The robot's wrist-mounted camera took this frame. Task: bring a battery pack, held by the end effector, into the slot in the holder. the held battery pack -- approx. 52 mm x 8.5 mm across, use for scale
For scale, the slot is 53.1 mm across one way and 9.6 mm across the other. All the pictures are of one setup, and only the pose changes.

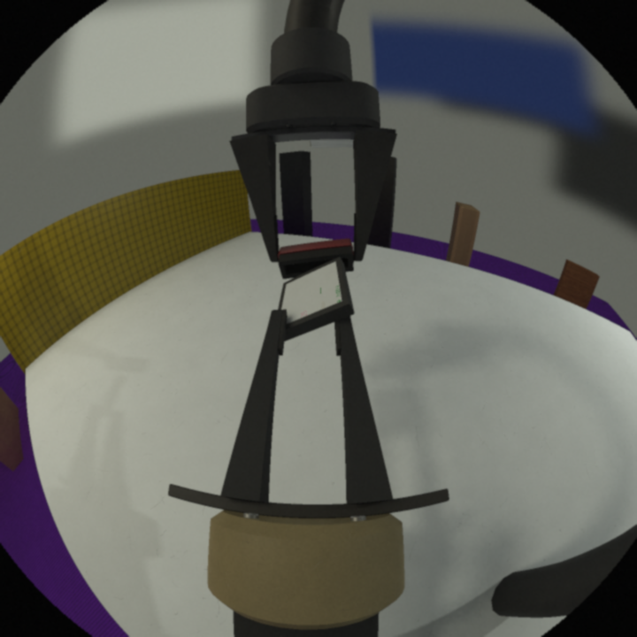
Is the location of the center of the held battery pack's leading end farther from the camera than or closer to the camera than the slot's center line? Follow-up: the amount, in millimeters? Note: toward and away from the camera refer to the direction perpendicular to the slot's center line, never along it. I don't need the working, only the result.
Farther, 1.9 mm

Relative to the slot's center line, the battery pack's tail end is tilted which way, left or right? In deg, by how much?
0°

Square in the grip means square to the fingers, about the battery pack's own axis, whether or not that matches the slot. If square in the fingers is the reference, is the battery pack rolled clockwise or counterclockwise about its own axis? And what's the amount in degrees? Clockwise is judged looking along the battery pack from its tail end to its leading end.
Counterclockwise, 28°
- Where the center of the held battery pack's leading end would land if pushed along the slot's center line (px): [312, 268]

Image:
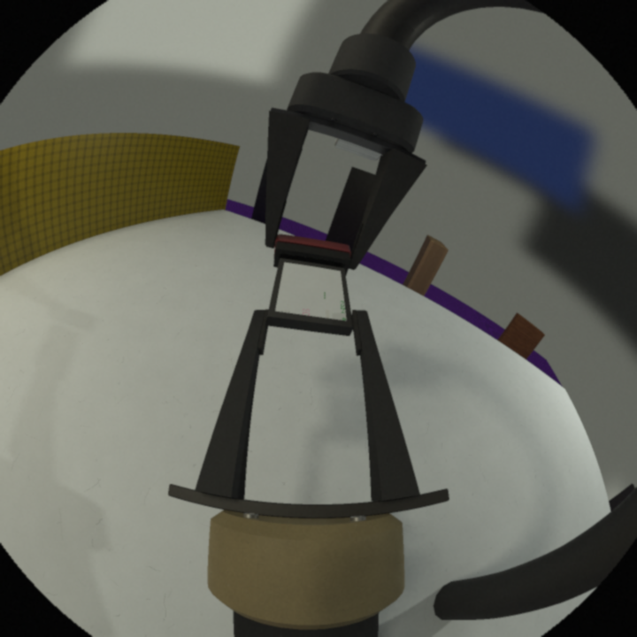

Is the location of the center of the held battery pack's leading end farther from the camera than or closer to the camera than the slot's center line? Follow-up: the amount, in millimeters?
Closer, 0.4 mm

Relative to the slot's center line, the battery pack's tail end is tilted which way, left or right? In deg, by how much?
0°

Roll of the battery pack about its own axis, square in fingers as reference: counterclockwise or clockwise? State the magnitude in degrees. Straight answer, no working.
Clockwise, 11°
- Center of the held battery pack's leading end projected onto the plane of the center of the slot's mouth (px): [311, 262]

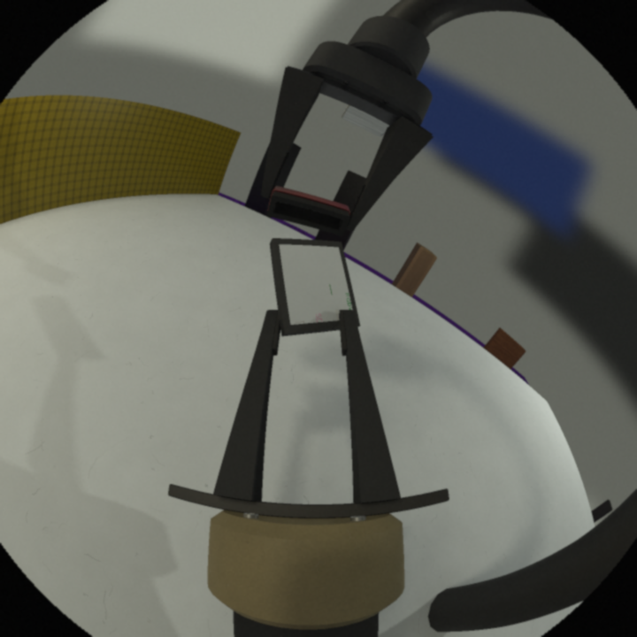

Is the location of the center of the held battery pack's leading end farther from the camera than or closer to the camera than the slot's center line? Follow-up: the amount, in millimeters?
Farther, 11.2 mm

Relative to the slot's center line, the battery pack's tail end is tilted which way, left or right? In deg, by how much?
Right, 12°

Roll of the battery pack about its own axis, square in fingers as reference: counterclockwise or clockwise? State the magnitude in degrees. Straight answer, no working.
Clockwise, 23°
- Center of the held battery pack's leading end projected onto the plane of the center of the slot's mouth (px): [307, 228]

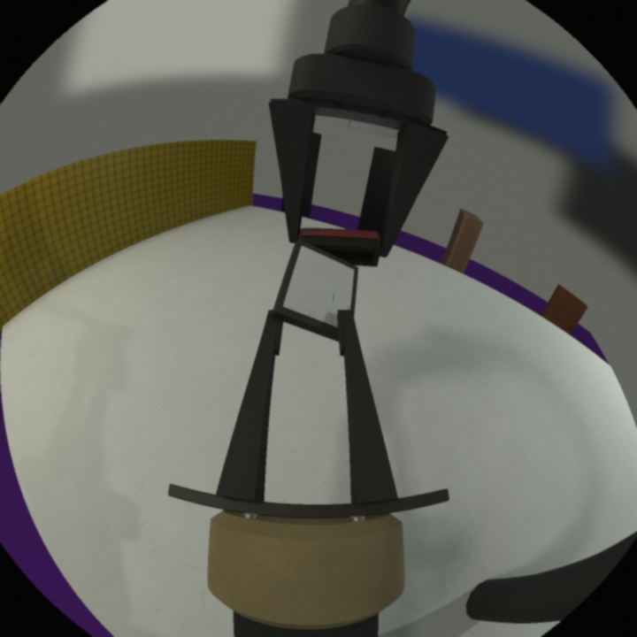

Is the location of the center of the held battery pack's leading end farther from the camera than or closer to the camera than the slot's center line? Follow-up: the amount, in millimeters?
Closer, 0.6 mm

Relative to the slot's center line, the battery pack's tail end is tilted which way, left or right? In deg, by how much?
Left, 7°

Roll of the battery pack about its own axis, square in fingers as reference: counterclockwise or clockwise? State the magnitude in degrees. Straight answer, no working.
Clockwise, 25°
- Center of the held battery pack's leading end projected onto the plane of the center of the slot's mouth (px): [327, 254]
